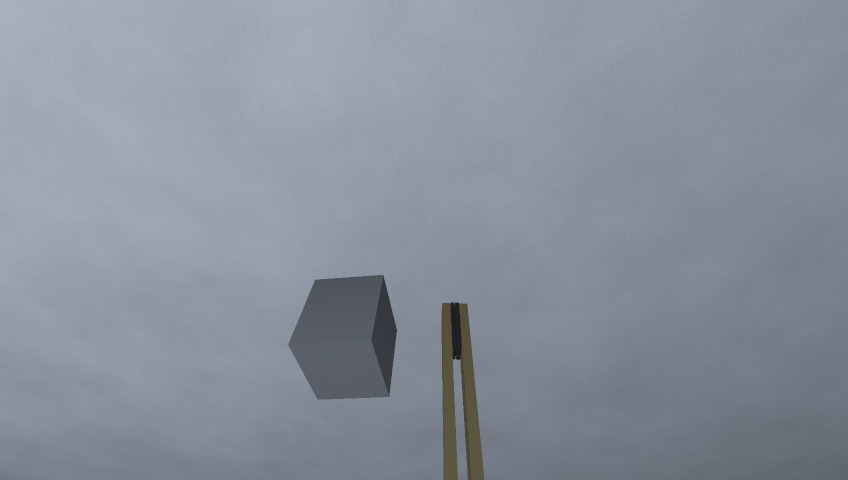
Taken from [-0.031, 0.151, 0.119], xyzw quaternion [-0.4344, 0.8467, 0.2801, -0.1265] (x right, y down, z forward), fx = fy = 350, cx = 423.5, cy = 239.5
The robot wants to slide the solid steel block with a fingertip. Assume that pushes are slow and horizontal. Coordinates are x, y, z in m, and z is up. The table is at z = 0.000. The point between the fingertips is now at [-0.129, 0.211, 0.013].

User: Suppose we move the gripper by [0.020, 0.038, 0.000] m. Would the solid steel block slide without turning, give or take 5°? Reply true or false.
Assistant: false
